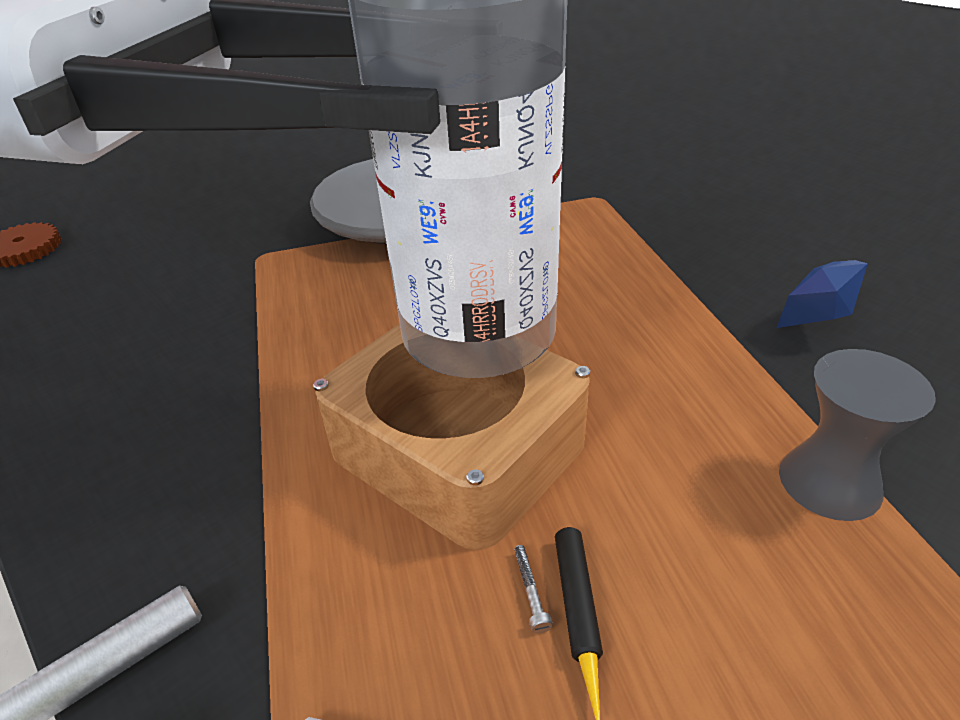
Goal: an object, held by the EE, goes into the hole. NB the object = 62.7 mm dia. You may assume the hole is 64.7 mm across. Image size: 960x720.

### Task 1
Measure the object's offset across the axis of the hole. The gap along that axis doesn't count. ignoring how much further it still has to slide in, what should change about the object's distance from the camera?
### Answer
make it closer
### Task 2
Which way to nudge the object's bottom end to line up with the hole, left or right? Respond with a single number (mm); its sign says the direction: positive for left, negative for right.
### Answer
15.1
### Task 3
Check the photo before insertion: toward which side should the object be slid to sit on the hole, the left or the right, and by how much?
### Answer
The left, 15.1 mm
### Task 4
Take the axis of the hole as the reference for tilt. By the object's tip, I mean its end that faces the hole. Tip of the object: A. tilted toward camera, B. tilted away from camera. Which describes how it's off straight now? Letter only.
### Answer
B
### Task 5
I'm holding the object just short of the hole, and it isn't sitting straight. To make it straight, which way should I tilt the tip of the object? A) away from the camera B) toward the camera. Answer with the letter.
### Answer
B
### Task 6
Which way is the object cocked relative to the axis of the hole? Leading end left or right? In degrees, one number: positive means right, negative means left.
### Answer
0
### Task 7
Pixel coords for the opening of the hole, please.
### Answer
(445,380)
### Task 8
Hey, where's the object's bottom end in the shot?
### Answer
(478,329)
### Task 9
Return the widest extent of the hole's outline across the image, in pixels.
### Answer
160 px
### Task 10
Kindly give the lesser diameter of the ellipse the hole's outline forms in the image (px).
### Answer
105 px
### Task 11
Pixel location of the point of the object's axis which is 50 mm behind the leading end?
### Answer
(472,220)
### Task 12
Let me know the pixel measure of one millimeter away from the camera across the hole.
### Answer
1.6
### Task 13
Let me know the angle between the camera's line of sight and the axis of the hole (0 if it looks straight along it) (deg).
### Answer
49 deg
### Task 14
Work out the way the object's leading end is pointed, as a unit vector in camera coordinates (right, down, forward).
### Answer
[0.05, 0.75, 0.66]
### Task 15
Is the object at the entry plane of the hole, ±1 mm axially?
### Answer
no
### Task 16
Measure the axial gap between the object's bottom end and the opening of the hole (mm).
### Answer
14.5 mm
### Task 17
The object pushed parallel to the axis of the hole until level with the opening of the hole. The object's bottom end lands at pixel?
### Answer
(480,356)
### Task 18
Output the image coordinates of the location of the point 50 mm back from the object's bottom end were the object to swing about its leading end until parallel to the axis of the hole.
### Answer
(472,218)
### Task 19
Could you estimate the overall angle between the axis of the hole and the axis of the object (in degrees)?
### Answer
2 deg
